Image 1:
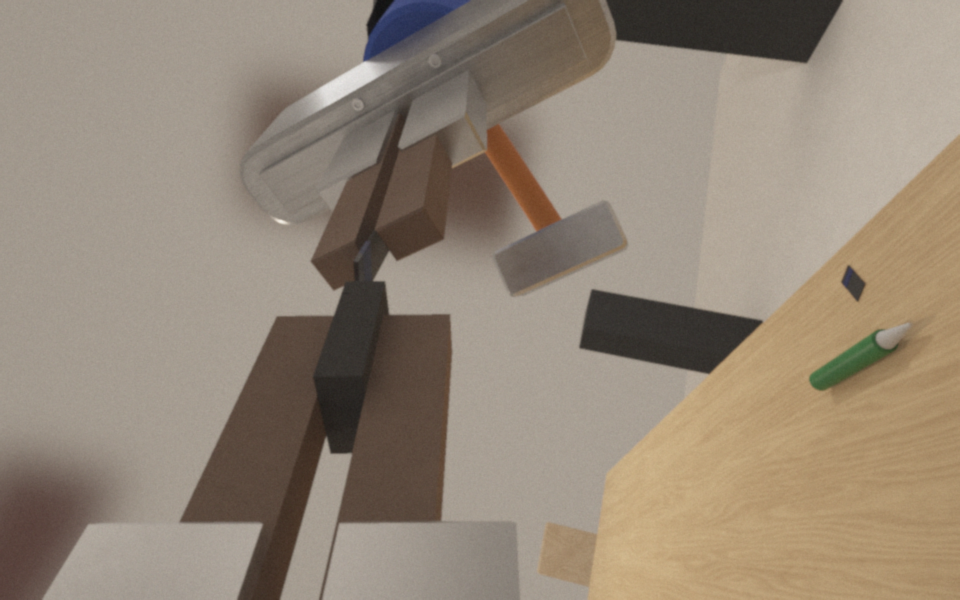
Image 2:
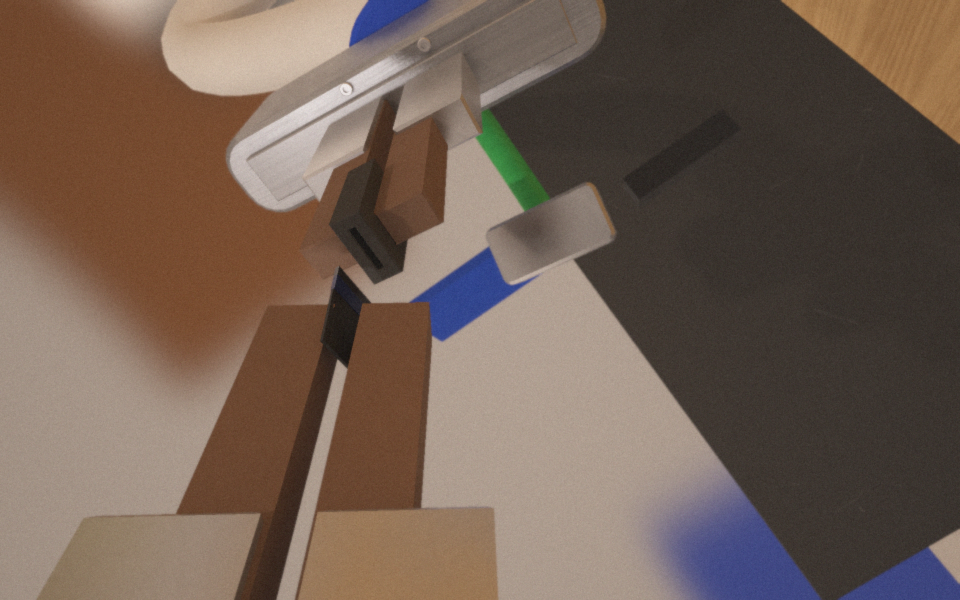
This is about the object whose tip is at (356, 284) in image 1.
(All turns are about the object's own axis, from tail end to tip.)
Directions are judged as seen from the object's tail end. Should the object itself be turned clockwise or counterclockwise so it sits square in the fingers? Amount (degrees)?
31° clockwise

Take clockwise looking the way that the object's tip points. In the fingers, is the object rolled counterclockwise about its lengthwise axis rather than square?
yes

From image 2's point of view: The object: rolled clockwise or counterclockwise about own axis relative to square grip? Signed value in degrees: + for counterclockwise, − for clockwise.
+31

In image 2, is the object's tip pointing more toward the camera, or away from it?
away
